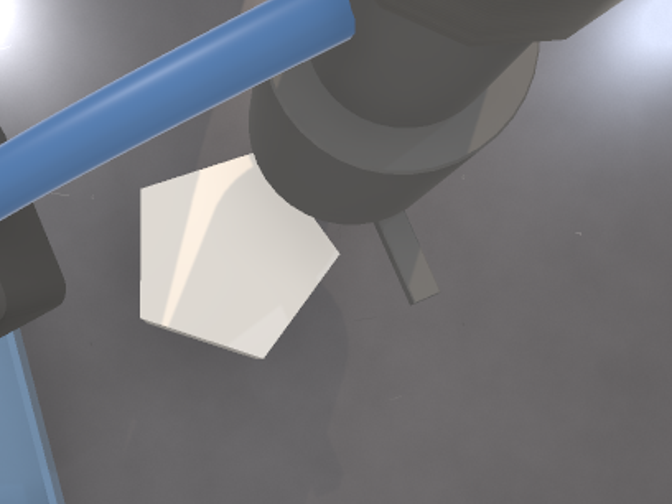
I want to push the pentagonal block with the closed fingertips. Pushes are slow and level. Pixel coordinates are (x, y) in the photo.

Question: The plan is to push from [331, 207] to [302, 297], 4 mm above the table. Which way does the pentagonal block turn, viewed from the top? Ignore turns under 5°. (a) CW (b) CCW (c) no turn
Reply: a
